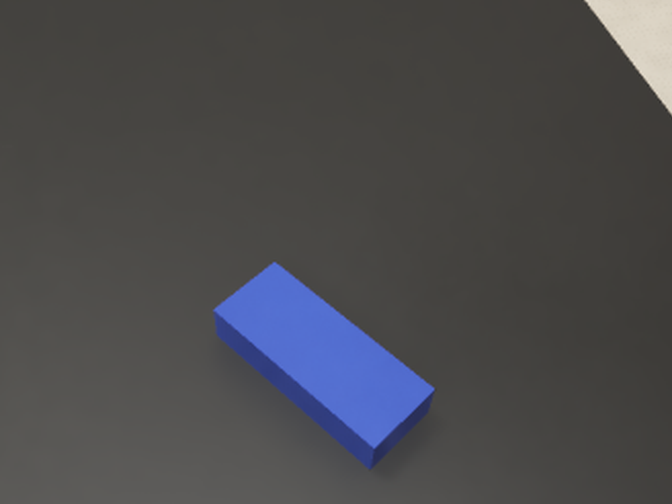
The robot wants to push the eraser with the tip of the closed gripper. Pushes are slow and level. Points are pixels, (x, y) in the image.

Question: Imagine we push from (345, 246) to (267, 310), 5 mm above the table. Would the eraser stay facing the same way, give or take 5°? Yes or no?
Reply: No
